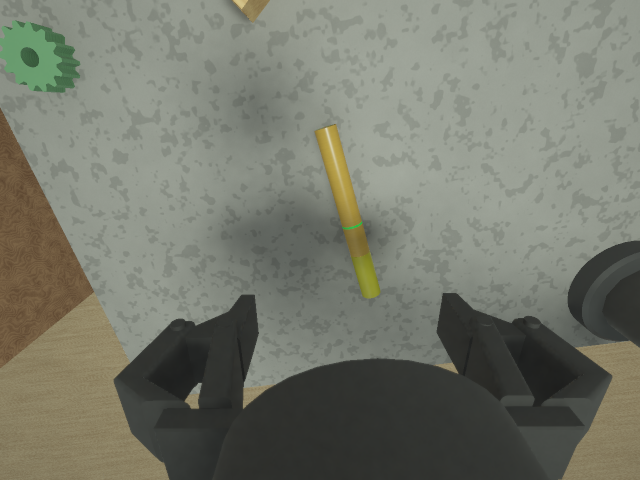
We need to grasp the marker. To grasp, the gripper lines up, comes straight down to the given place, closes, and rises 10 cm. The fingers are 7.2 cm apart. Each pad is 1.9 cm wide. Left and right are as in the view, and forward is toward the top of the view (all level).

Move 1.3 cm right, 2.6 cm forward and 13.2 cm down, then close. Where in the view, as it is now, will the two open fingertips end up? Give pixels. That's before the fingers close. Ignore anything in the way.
[304, 179] and [401, 178]

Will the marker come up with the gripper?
Yes.
